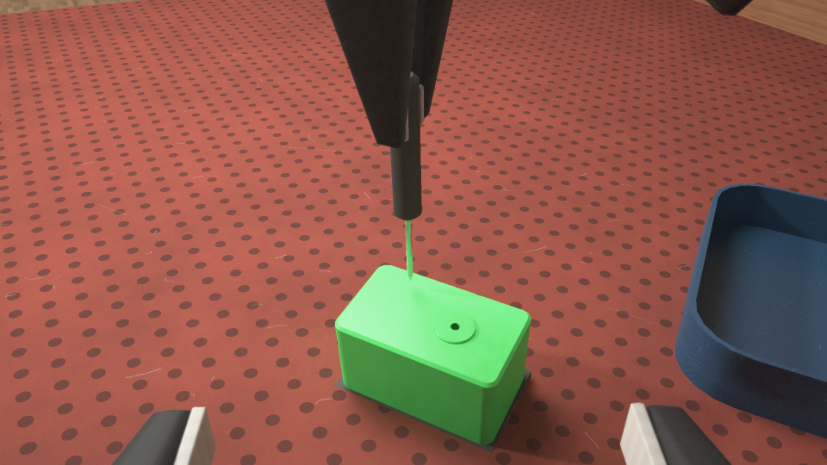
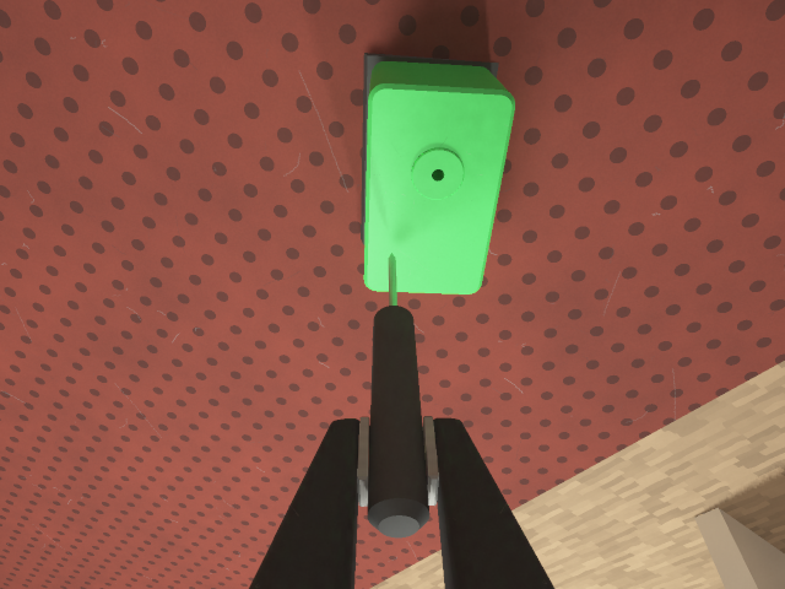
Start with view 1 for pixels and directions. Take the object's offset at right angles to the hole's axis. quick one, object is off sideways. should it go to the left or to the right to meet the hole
to the right
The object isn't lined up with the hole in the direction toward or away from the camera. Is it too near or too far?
Too far
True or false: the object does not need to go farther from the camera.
True
